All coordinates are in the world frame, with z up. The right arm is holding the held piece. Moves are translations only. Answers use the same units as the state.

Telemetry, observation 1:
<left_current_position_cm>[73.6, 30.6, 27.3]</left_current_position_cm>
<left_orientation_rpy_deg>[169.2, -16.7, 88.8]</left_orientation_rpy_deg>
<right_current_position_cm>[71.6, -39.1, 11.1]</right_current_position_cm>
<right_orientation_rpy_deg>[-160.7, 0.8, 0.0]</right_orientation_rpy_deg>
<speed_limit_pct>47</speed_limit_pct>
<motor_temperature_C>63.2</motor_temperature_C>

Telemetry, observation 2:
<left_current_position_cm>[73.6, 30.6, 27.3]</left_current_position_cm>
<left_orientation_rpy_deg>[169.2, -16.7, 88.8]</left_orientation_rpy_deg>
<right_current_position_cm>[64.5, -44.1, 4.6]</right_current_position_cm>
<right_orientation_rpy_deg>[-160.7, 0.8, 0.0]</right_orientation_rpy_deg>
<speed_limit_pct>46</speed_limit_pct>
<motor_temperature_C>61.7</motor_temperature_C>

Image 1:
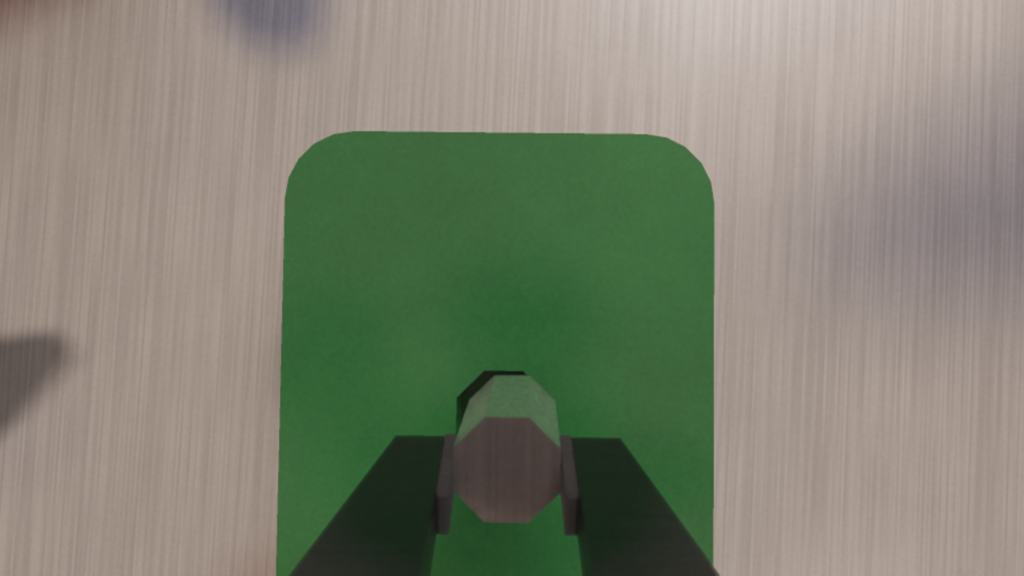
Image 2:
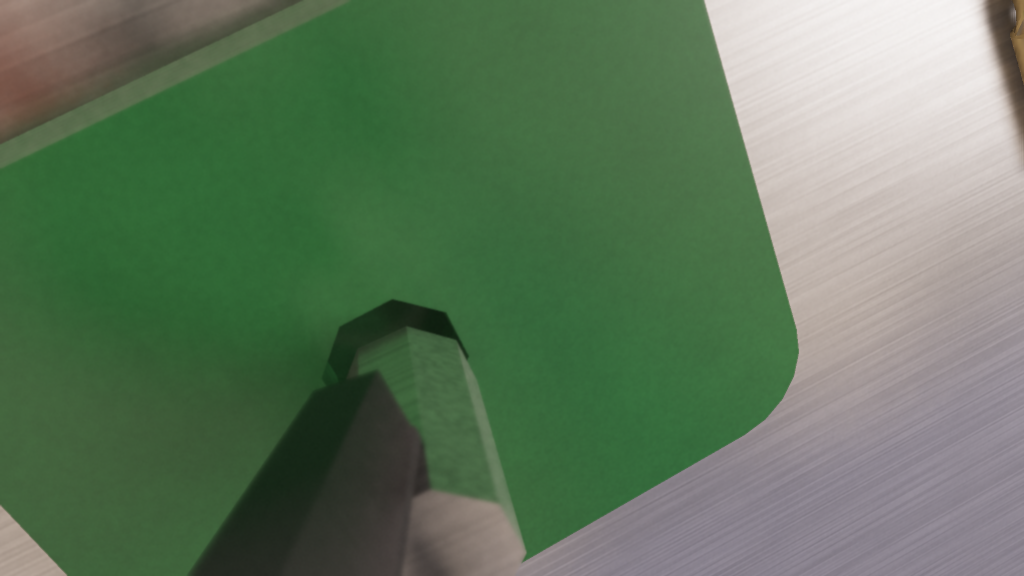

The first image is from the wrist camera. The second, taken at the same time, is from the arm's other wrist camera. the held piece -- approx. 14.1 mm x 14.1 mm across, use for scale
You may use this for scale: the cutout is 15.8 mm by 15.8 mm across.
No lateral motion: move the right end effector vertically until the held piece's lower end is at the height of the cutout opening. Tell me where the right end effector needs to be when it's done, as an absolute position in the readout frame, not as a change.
[64.5, -44.1, 4.3]

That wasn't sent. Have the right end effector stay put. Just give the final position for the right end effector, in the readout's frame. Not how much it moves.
[64.5, -44.1, 4.6]

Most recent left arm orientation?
[169.2, -16.7, 88.8]
